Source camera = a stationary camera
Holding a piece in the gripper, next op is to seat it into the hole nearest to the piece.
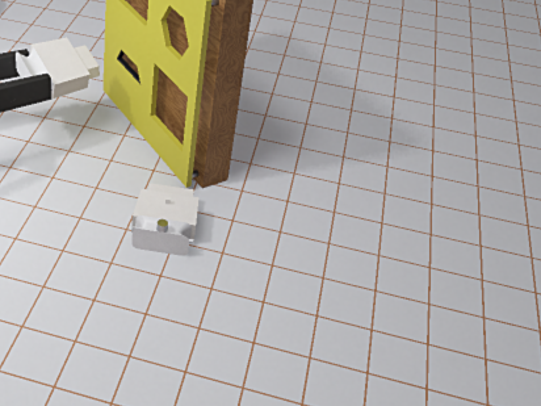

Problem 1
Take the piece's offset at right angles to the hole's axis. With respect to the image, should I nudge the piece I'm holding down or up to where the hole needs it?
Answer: down

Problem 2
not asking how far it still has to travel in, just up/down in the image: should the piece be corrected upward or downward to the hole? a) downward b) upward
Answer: a

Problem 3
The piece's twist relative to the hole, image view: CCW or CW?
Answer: CW
